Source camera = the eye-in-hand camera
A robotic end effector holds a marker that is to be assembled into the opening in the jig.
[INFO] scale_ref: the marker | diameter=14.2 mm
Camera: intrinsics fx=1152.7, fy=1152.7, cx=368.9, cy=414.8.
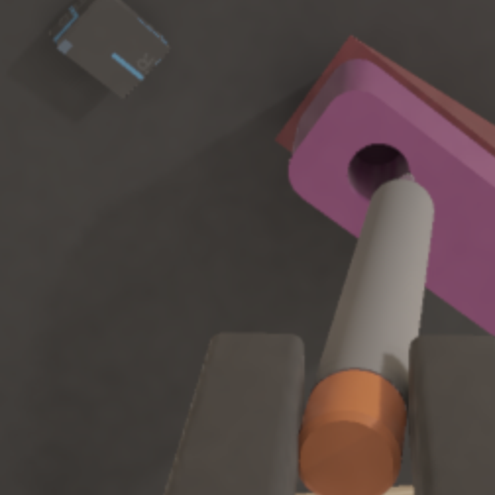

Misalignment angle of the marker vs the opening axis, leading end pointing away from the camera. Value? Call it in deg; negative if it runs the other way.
1
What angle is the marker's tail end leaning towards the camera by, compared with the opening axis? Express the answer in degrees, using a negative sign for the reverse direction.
1
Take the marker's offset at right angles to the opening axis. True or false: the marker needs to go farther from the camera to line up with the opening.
True
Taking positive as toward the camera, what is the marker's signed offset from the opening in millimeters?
+7.9 mm
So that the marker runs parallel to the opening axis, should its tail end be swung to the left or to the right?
right
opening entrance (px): (378, 174)
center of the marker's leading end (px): (409, 175)
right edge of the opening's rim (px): (410, 171)
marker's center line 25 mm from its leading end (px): (402, 204)
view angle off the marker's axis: 15°
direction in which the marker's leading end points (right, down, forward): [0.09, -0.44, 0.89]
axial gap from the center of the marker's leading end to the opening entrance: 31.5 mm
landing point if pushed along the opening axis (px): (405, 142)
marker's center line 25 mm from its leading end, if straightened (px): (412, 206)
